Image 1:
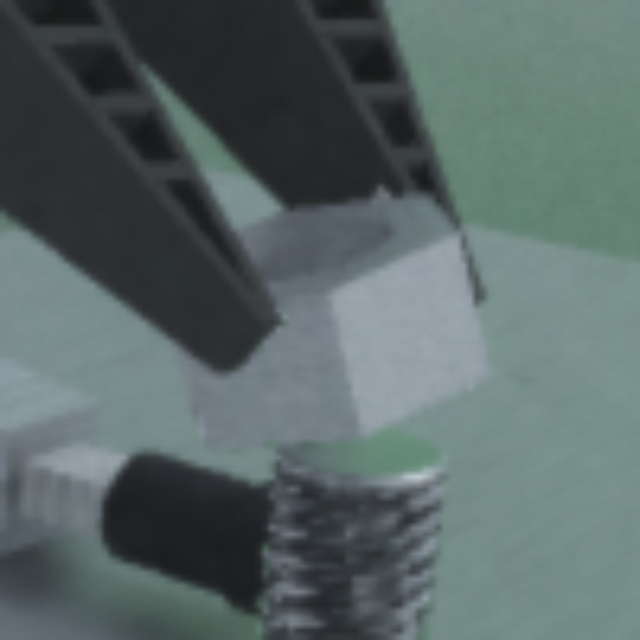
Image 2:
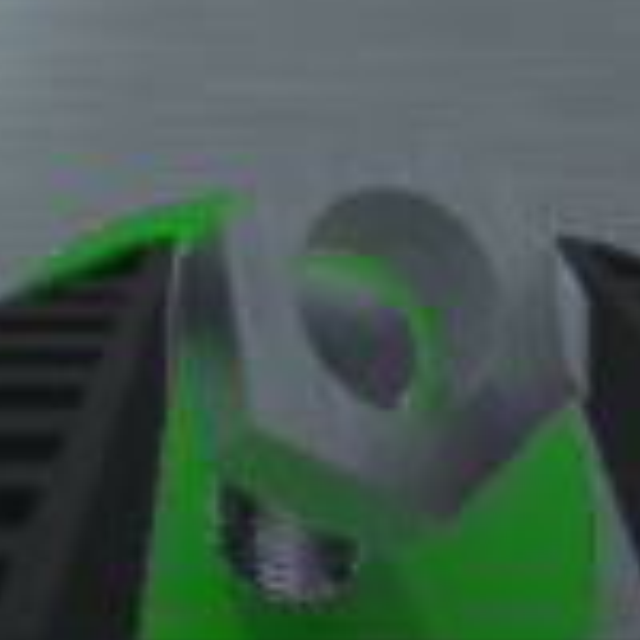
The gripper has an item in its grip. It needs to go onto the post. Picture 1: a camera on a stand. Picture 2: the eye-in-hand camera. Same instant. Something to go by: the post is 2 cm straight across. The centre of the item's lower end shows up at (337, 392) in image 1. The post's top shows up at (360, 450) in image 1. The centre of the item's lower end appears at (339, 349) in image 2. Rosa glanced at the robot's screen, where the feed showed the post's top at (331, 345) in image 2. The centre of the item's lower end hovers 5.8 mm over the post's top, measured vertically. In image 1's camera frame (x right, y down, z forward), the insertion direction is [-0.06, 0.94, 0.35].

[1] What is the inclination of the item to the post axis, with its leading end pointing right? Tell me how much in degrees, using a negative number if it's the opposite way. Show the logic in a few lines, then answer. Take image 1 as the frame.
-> Leading end at (337, 392)
10 mm back along its center line: (317, 309)
If it were straight, that would be at (345, 307)
The difference has a component of 27.4 px left
At about 9.01 px/mm, that's 27.4 / 9.01 = 3.0 mm
Its top leans asin(3.0 / 10) = 17° that way, so its leading end points right
So: 17
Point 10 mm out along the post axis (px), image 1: (369, 364)
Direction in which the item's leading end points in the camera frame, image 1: [0.24, 0.91, 0.33]
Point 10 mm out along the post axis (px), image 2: (345, 290)
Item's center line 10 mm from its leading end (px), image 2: (374, 319)
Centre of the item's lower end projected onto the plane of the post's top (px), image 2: (331, 380)
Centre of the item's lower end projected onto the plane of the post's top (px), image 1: (332, 441)
